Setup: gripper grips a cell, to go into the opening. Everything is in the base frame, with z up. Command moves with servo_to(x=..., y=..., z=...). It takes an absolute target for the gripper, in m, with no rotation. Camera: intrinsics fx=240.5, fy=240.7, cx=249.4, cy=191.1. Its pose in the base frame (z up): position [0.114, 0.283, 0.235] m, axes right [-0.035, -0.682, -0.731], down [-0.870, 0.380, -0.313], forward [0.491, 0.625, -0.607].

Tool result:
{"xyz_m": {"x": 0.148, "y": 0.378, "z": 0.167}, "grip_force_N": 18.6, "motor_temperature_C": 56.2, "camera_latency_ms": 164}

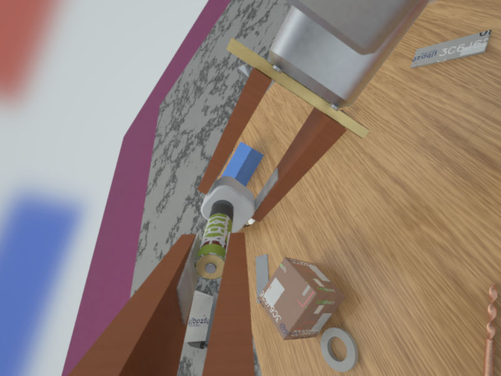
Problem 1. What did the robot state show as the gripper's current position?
{"x": 0.148, "y": 0.378, "z": 0.167}
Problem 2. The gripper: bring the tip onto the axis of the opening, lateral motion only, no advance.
servo_to(x=0.148, y=0.378, z=0.167)
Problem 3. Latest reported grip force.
18.6 N
